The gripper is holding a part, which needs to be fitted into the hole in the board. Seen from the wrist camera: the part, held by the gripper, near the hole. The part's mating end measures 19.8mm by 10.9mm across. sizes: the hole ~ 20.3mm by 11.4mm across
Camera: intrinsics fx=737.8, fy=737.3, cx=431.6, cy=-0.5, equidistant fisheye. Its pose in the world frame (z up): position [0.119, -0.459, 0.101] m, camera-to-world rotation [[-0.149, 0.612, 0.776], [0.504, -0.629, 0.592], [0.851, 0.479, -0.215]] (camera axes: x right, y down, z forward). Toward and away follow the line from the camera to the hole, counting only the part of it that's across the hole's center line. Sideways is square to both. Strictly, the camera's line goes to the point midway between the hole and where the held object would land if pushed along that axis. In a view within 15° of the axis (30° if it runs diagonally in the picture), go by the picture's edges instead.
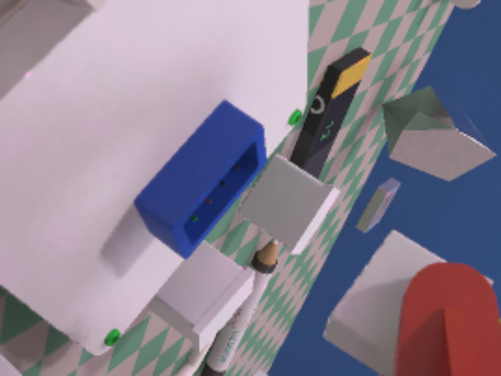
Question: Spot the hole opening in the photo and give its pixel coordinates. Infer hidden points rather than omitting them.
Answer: (222, 194)
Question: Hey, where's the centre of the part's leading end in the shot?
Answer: (357, 283)
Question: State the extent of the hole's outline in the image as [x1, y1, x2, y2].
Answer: [182, 139, 259, 247]
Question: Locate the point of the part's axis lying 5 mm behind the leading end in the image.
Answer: (383, 299)
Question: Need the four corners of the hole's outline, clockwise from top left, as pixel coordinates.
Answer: (255, 139), (259, 166), (191, 247), (182, 225)
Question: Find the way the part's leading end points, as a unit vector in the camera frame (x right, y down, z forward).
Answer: [-0.85, -0.48, 0.21]
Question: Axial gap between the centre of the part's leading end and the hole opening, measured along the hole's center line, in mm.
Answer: 28.6 mm
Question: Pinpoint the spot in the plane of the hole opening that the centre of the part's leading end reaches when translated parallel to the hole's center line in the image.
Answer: (220, 190)
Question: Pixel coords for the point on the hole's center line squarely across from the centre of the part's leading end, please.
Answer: (357, 285)
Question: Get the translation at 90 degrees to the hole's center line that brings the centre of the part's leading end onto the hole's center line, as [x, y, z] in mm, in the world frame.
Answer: [2.3, 0.3, 0.0]
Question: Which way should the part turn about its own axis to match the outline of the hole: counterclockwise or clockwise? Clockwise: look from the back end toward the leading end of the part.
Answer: Counterclockwise
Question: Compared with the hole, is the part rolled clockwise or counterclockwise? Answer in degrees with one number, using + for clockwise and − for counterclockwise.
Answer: 8
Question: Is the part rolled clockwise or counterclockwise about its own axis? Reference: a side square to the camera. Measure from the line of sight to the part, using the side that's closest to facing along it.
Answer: Clockwise
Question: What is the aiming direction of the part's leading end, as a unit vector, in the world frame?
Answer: [0.00, 0.00, -1.00]
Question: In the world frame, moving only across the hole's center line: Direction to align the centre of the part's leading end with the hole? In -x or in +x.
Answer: +x
